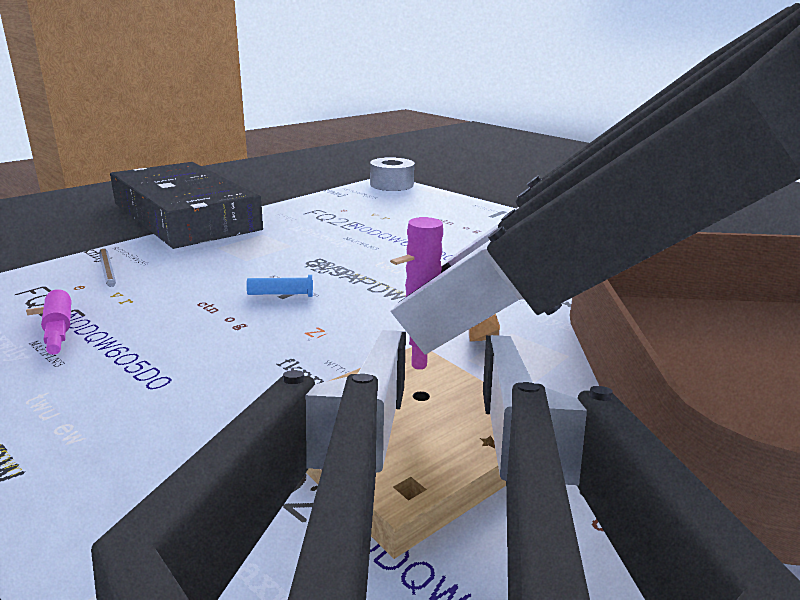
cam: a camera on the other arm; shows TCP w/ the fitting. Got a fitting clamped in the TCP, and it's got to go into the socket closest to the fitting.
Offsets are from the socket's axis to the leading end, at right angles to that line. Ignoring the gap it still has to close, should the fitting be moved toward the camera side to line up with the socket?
No

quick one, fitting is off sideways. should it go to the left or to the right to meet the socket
to the right
